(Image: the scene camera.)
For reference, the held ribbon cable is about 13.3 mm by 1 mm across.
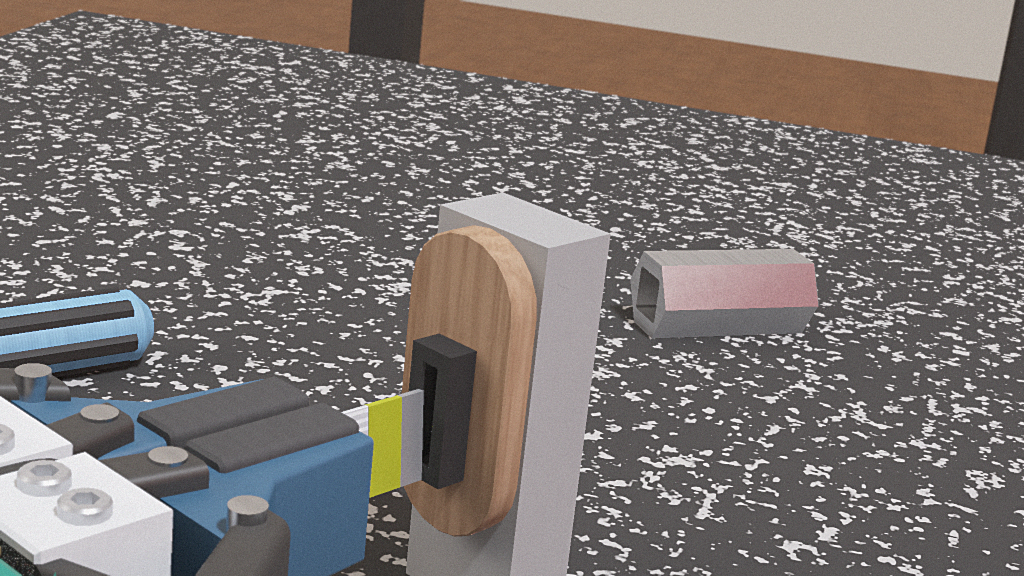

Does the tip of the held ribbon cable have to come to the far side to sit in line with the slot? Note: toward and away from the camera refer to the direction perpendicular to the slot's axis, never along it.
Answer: no
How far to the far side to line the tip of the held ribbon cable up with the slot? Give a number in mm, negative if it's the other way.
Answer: -2.2
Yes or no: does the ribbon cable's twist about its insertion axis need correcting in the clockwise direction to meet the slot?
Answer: Yes
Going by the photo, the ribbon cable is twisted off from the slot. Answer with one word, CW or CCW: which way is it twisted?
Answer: CCW
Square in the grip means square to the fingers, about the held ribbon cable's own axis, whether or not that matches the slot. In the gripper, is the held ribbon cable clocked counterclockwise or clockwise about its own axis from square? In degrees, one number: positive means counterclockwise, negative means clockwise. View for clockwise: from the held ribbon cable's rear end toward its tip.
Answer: 5
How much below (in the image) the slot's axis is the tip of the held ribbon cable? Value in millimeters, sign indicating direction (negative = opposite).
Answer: 2.4
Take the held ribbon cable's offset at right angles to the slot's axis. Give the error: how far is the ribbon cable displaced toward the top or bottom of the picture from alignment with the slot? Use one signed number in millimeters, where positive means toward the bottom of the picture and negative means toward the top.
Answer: +2.4 mm
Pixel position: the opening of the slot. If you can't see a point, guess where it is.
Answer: (425, 415)
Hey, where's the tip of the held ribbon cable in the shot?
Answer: (420, 434)
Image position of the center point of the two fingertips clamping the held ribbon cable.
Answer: (311, 468)
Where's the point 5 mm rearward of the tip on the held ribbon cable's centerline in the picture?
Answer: (393, 443)
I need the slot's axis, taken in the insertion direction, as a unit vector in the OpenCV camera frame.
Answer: [0.69, -0.18, 0.70]
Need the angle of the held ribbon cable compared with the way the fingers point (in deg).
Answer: 0
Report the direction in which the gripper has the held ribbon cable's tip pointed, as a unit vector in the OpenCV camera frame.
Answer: [0.69, -0.18, 0.70]
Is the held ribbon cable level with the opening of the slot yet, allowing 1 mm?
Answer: yes
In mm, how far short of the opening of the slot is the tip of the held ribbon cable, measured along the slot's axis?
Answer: 0.1 mm
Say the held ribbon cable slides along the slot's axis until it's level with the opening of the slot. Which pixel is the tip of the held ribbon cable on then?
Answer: (420, 434)
